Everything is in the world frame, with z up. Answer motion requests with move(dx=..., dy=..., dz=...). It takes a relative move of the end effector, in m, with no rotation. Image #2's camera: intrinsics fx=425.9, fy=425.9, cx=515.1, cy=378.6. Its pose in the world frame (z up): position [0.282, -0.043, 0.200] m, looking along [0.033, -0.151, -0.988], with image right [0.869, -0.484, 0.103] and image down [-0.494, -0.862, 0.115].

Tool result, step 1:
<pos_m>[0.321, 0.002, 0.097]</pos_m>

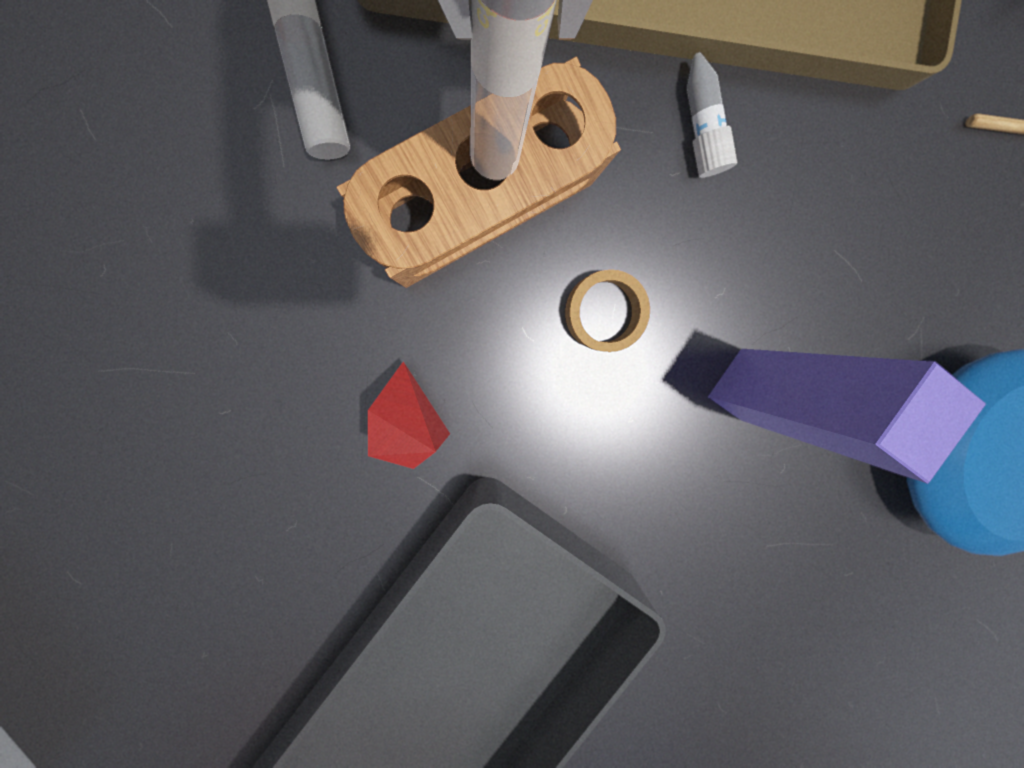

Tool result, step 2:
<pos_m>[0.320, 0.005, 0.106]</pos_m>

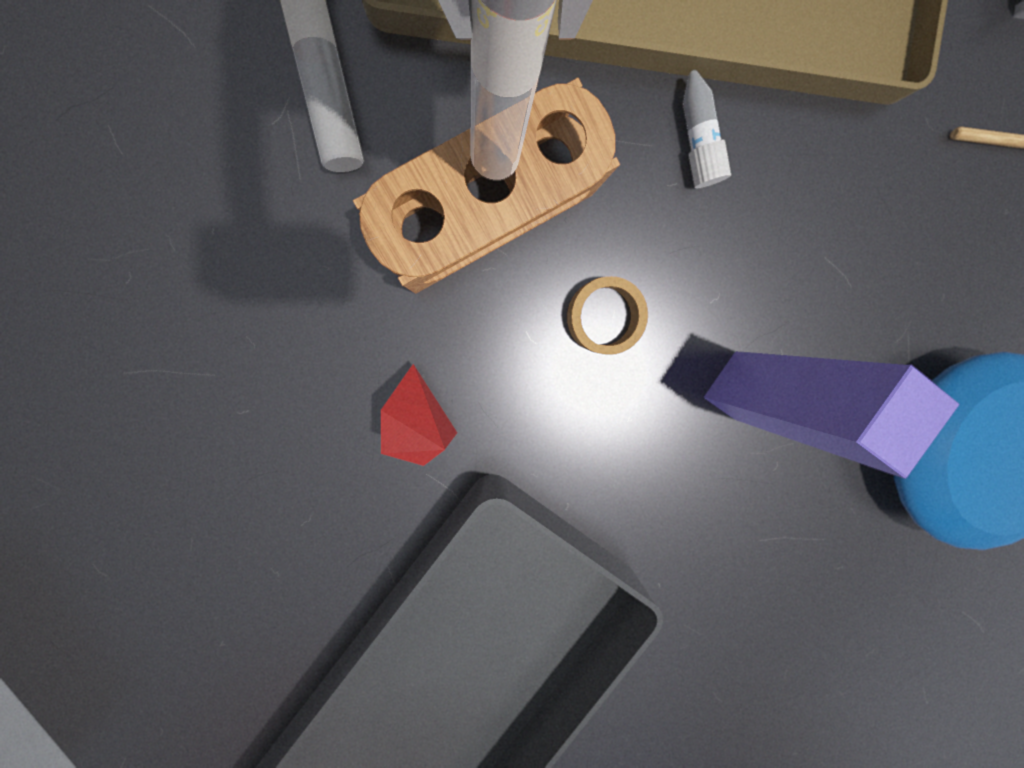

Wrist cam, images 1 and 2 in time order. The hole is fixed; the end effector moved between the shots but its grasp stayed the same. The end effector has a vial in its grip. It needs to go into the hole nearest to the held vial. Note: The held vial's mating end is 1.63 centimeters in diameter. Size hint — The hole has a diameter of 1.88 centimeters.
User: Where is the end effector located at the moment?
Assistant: [0.320, 0.005, 0.106]
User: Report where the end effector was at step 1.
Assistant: [0.321, 0.002, 0.097]
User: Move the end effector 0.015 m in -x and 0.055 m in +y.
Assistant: move(dx=-0.015, dy=0.055, dz=0.000)
